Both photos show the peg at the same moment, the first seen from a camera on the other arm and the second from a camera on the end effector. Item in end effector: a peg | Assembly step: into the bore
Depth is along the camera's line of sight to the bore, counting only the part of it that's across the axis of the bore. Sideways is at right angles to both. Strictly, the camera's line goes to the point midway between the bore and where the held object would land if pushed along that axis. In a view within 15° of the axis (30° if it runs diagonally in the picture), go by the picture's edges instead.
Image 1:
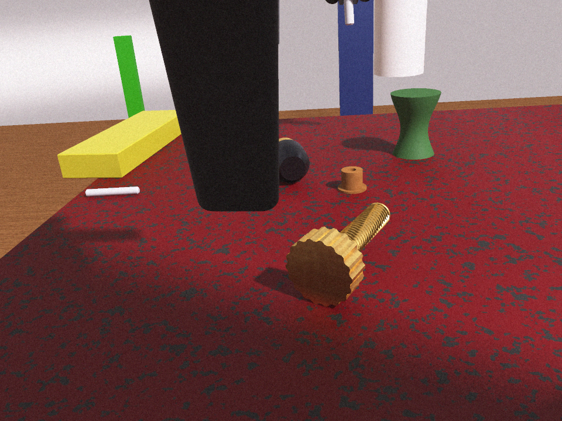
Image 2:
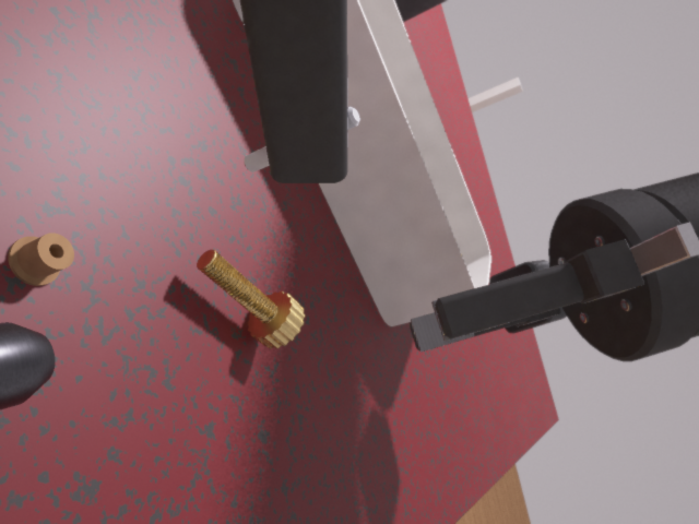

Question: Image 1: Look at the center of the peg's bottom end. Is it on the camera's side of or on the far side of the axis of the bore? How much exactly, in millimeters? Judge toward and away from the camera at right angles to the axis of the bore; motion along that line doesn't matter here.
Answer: 0.6 mm to the camera's side

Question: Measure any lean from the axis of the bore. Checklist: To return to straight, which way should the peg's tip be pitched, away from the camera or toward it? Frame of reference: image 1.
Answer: The tip should be pitched 3° away from the camera.

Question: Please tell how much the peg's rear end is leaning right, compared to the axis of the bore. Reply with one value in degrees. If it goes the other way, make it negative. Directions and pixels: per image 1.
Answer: -2

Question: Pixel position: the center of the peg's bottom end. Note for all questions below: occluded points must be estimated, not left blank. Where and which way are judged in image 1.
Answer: (349, 25)

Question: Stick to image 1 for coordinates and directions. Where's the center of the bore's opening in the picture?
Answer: (351, 169)

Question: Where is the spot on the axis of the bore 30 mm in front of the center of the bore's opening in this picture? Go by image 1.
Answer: (351, 110)

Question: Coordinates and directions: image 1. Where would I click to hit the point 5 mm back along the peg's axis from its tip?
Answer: (349, 13)

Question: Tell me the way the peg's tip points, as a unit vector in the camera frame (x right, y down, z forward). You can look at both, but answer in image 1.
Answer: [0.10, 0.94, 0.34]

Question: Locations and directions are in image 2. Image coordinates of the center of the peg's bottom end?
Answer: (248, 164)

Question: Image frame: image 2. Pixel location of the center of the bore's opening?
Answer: (56, 251)

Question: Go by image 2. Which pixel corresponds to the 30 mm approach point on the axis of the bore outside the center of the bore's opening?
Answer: (129, 217)

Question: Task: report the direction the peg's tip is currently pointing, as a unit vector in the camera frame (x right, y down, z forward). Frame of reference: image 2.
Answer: [-0.84, 0.26, 0.48]

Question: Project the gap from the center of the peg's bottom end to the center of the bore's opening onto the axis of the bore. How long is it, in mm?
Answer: 69.0 mm

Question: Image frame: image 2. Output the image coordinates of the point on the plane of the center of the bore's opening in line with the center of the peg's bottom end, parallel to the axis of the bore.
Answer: (58, 252)

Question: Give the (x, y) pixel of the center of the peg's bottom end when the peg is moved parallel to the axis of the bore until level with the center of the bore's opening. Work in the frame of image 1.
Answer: (351, 170)
